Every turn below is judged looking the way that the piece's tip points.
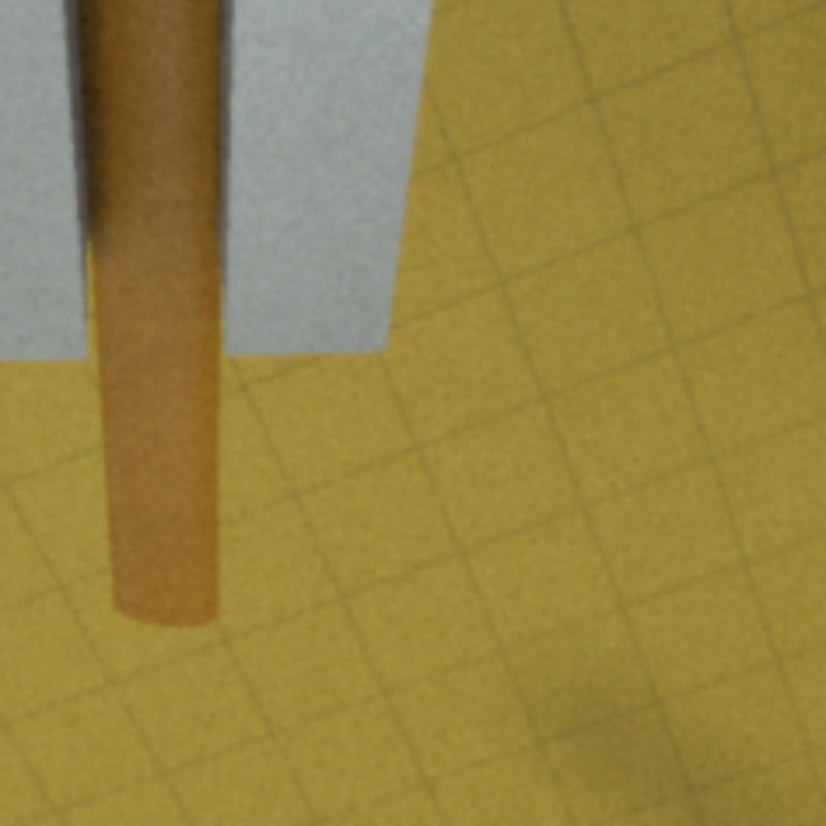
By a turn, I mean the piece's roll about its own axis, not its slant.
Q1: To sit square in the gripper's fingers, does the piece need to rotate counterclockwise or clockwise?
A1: Counterclockwise
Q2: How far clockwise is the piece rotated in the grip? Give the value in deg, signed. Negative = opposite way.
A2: 12
